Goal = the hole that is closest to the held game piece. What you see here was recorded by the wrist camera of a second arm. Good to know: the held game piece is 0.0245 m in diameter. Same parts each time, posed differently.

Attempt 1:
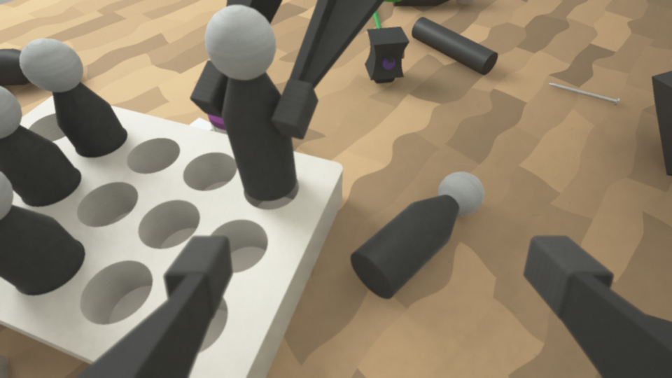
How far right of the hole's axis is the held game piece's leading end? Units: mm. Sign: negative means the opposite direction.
0.0
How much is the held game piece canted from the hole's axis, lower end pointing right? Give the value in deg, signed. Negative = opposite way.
0
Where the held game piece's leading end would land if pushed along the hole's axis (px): (271, 187)
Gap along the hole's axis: 4.8 mm

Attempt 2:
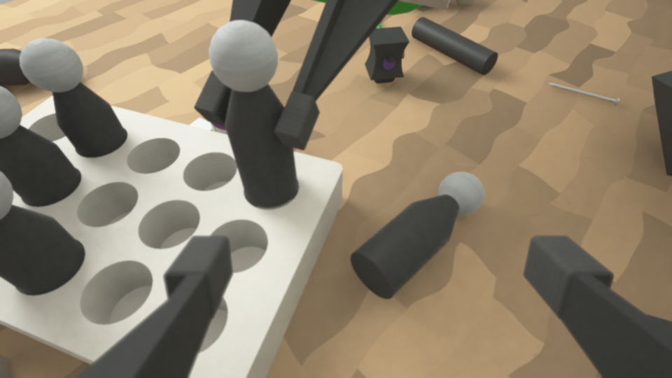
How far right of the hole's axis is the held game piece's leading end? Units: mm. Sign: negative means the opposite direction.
0.1
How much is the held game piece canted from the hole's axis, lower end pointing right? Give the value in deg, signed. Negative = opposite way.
0
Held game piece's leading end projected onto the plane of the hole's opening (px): (271, 187)
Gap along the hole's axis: 0.2 mm

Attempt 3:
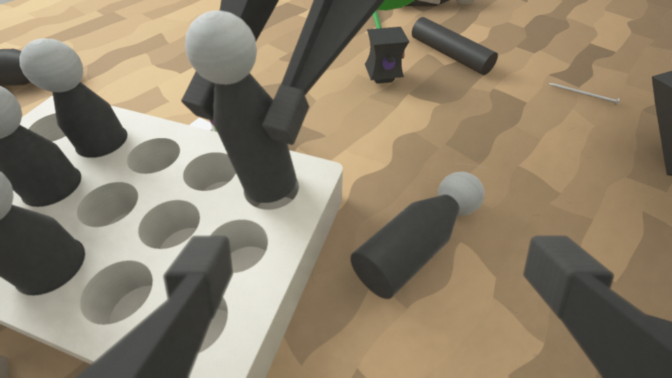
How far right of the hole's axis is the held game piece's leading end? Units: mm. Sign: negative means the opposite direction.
0.0
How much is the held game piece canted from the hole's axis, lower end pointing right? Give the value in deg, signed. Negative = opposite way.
5
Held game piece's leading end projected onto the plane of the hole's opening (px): (271, 187)
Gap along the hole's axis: 3.6 mm

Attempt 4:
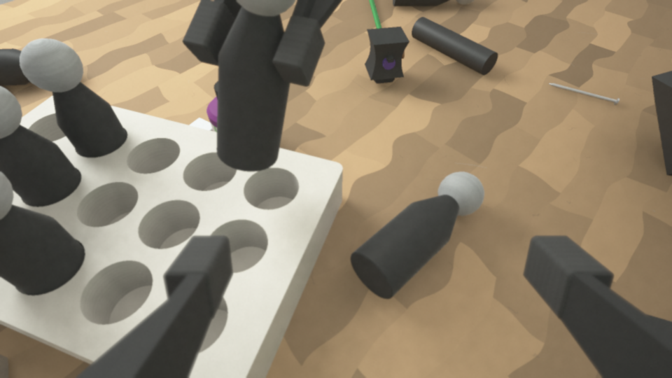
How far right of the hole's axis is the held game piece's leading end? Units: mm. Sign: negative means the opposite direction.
-6.4
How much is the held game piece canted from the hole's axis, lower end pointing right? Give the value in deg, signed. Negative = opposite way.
-15
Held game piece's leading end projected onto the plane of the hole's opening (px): (258, 192)
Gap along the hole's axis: 25.3 mm

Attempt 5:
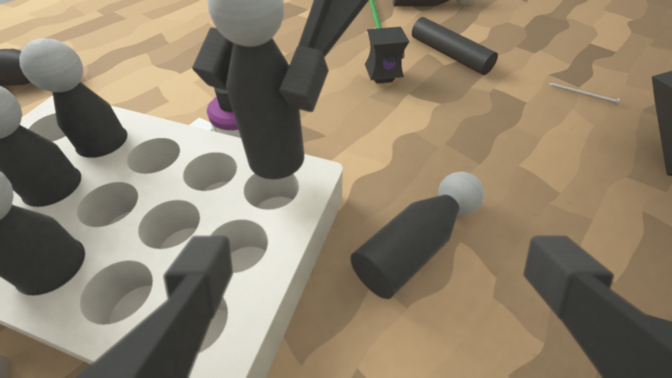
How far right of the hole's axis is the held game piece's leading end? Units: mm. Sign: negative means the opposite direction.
4.7
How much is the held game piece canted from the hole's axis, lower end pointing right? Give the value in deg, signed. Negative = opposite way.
1
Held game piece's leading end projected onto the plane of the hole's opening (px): (280, 183)
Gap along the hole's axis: 16.3 mm

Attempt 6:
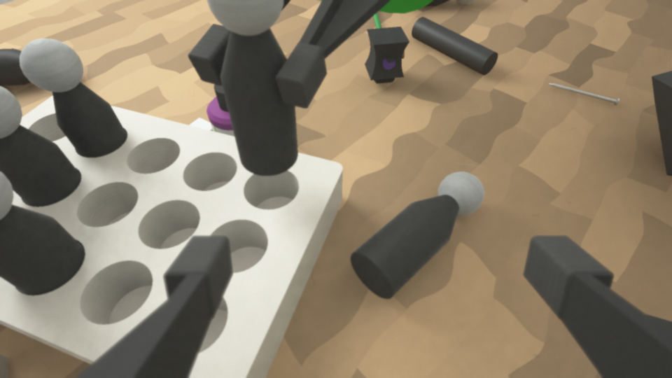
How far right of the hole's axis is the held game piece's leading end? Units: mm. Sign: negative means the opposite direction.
1.9
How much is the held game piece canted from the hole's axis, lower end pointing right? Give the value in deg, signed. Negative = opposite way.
-2
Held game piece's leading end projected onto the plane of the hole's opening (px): (275, 185)
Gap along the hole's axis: 19.9 mm

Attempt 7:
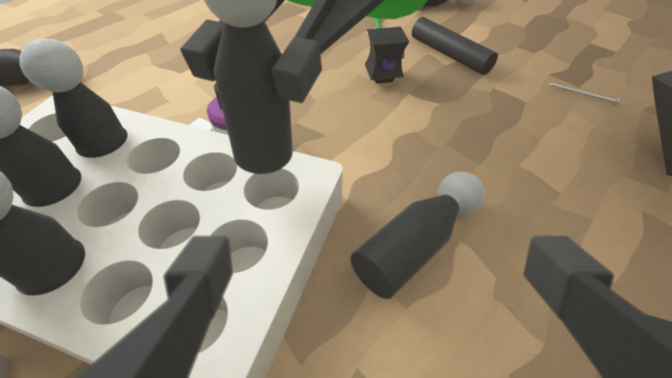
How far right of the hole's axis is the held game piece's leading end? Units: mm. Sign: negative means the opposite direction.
-0.3
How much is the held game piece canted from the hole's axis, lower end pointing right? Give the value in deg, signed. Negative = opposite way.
-3
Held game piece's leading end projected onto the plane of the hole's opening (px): (270, 188)
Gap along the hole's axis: 22.4 mm

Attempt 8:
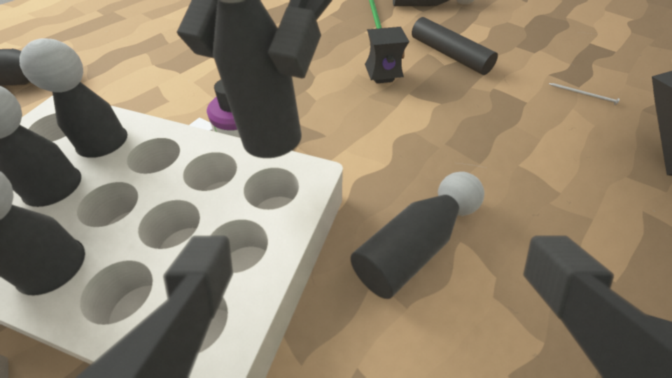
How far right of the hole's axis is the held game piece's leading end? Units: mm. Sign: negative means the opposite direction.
4.4
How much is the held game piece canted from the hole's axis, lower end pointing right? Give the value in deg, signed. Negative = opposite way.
3
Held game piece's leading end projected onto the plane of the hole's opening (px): (280, 182)
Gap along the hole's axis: 27.5 mm
